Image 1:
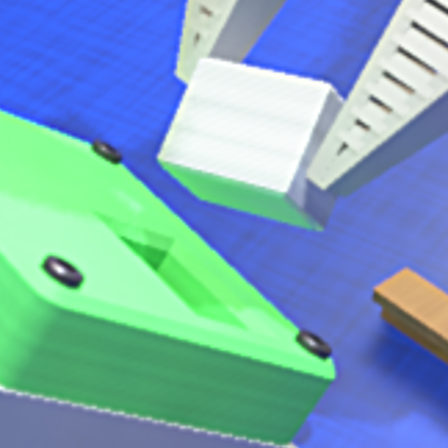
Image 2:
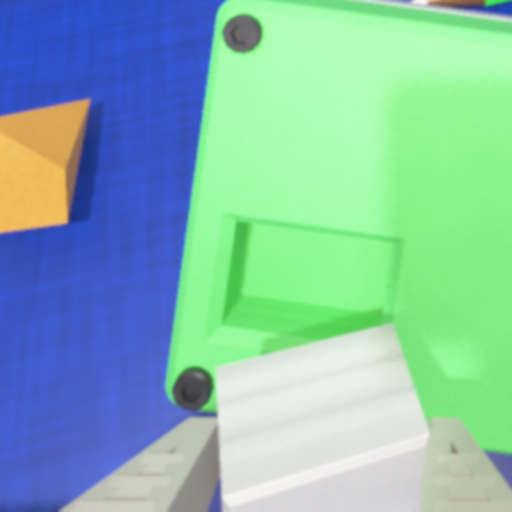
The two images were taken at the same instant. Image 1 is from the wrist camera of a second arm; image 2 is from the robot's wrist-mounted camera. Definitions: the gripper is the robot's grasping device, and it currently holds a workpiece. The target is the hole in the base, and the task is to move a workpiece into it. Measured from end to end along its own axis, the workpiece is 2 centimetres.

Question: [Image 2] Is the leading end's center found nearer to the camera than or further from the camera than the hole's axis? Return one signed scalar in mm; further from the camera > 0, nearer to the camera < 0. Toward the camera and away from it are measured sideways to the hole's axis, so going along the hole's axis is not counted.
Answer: 5.2
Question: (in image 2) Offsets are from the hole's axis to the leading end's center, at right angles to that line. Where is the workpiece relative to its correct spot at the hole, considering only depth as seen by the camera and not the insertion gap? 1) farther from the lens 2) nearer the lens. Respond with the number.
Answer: 1
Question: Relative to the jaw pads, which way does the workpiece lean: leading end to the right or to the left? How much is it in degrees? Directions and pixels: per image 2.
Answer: 20° left
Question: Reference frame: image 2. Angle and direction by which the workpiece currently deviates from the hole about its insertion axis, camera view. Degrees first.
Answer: 8° counterclockwise
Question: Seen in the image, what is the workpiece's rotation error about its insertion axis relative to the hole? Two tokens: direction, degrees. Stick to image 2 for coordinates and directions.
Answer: anticlockwise 8
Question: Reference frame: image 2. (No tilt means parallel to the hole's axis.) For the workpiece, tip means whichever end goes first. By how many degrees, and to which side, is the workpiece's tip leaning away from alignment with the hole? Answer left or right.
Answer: 24 degrees, left
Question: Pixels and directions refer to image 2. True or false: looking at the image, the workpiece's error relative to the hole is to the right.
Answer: True
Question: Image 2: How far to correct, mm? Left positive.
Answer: 5.7 mm
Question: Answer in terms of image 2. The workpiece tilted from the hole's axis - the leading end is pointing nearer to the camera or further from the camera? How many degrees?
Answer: 6° nearer
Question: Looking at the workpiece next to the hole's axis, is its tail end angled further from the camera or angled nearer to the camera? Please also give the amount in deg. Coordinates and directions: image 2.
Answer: 6° further
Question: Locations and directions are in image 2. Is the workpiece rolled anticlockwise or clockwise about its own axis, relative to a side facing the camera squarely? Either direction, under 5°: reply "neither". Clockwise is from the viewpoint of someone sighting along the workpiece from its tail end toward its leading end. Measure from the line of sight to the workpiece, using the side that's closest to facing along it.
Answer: clockwise
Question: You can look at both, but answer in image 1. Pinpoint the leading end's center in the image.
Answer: [238, 198]
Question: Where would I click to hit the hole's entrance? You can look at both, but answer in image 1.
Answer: [185, 274]
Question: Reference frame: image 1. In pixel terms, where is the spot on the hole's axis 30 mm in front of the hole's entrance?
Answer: [283, 122]
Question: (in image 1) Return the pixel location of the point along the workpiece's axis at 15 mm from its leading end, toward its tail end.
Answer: [272, 118]
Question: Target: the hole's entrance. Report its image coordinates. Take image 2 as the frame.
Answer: [304, 290]
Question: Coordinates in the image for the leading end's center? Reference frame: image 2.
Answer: [307, 385]
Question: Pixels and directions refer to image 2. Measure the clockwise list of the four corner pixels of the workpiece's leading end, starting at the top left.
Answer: [221, 365], [386, 324], [384, 404], [225, 449]
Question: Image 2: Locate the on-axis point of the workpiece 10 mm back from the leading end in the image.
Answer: [318, 446]
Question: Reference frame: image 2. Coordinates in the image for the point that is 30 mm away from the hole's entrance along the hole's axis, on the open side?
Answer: [254, 414]
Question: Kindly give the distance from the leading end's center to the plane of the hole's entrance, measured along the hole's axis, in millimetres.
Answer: 14.2
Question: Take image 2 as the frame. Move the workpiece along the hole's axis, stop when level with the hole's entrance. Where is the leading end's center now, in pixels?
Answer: [325, 330]
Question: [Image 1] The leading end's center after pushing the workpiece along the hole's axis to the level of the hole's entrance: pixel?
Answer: [194, 267]
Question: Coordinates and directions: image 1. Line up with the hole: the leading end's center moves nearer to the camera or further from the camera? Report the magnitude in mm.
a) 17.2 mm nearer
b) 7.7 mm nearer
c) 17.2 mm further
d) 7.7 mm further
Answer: b
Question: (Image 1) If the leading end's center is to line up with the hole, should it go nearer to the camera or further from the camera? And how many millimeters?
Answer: 7.7 mm nearer
